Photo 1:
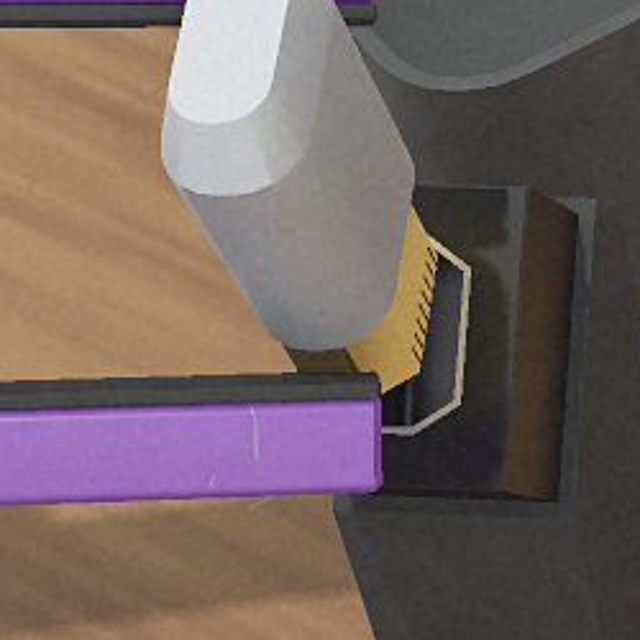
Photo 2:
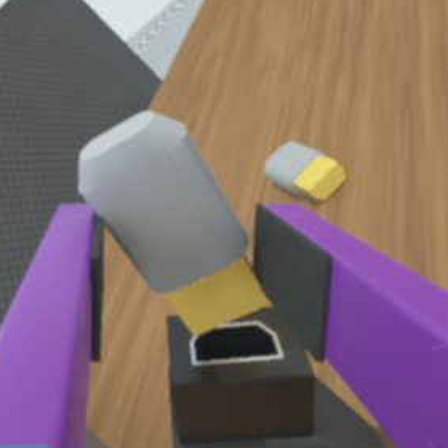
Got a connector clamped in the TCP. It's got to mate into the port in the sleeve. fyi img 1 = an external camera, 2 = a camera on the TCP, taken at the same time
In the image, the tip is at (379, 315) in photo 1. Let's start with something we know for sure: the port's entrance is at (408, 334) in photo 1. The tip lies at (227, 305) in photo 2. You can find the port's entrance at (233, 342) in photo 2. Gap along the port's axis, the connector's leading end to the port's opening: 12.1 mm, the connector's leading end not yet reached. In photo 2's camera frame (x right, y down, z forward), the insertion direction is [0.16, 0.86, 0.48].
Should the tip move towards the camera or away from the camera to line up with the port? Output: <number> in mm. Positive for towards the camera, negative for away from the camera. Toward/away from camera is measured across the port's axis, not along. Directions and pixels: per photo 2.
0.4

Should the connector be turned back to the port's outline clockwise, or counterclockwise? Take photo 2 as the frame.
clockwise

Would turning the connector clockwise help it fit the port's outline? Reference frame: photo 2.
Yes.

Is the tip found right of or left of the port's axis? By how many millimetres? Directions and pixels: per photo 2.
left, 0.8 mm

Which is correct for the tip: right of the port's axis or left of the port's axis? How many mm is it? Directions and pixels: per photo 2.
left, 0.8 mm

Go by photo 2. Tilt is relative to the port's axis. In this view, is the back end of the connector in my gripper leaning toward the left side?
Yes
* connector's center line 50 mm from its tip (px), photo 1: (240, 63)
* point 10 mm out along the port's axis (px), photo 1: (381, 324)
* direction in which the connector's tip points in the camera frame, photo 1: [0.07, 0.53, 0.85]
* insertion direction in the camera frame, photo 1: [0.08, 0.17, 0.98]
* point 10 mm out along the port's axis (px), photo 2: (231, 313)
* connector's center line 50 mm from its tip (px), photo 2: (124, 149)
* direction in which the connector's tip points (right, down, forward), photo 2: [0.52, 0.75, 0.41]
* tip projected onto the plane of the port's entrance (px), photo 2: (230, 341)
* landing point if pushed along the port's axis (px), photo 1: (412, 327)

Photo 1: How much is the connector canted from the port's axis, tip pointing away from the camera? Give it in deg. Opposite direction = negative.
-8

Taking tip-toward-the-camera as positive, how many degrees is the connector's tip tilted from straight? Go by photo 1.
8 degrees
